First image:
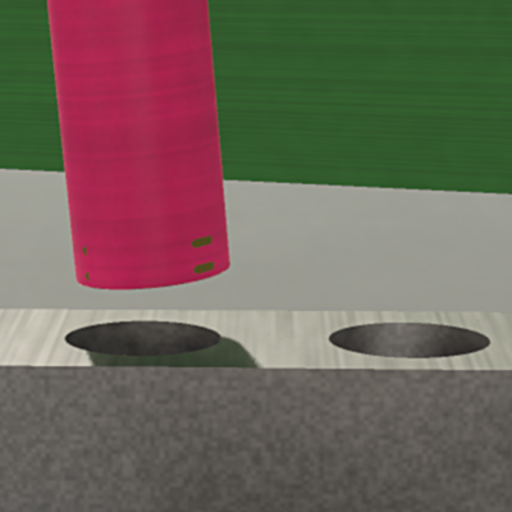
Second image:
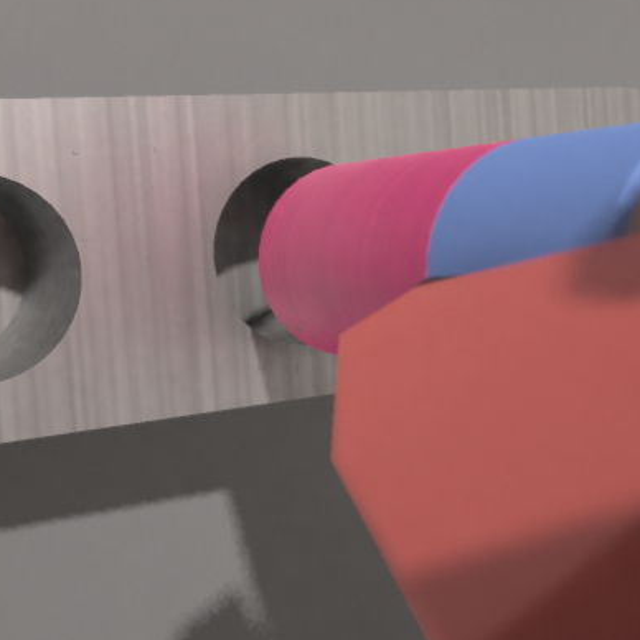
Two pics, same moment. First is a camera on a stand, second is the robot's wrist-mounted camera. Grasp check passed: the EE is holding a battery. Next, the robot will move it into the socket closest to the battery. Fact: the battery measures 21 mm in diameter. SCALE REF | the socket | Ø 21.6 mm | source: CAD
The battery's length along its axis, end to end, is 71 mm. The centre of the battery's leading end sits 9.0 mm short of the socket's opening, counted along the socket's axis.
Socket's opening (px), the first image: (142, 337)
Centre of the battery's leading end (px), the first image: (153, 274)
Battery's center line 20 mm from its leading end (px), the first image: (139, 128)
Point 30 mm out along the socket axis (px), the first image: (142, 119)
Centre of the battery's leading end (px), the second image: (350, 259)
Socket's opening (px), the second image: (303, 250)
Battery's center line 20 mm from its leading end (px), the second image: (424, 262)
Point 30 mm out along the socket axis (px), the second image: (432, 251)
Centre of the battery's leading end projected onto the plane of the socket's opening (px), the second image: (316, 258)
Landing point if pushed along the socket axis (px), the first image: (153, 339)

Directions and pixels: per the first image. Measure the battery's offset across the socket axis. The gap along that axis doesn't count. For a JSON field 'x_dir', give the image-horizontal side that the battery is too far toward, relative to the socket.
right

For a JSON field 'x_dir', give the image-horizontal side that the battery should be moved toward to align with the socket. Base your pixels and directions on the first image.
left

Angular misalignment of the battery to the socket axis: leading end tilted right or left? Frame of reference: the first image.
Right

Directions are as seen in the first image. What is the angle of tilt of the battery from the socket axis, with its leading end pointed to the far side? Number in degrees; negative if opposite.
0

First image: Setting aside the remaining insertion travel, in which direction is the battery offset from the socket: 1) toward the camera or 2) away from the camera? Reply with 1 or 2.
1

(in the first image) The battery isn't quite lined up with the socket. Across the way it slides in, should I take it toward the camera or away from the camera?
away
